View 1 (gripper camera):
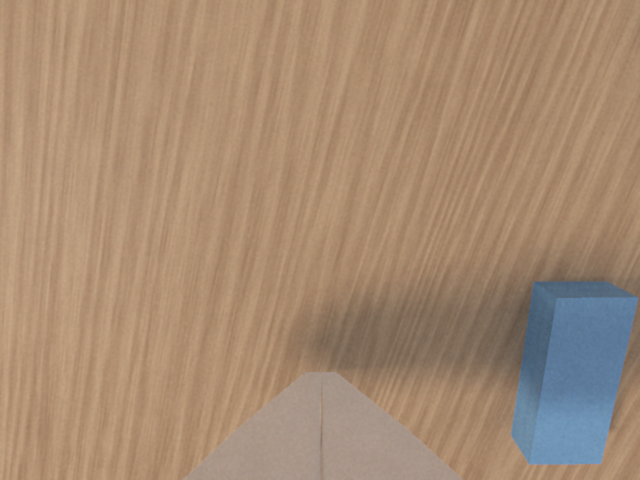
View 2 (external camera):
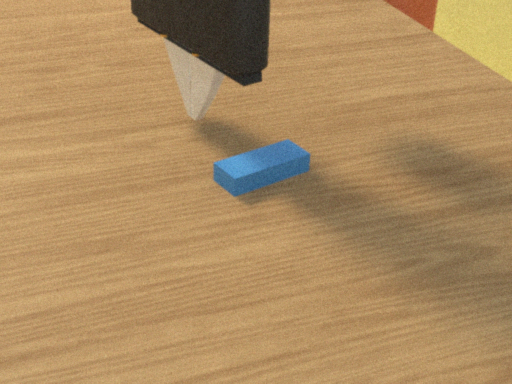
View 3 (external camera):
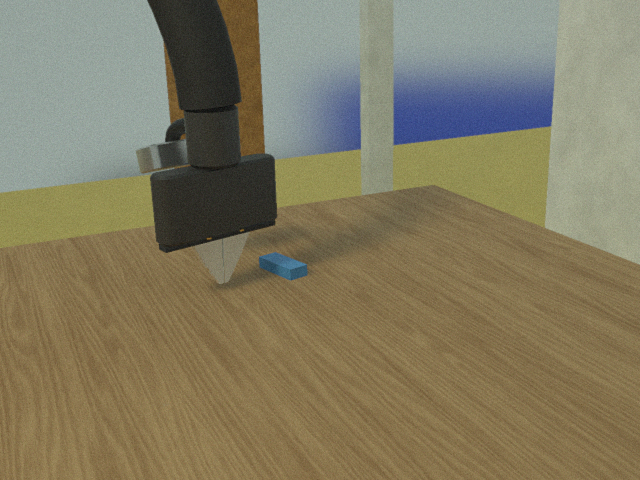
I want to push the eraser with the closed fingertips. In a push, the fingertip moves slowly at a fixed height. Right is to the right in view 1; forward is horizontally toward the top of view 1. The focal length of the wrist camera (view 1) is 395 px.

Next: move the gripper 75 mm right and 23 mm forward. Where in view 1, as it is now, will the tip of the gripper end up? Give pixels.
(611, 301)

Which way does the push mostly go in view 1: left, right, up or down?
right

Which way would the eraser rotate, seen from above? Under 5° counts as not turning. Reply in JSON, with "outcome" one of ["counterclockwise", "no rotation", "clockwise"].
{"outcome": "clockwise"}

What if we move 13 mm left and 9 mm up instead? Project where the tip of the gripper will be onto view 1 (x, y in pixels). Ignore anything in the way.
(268, 400)
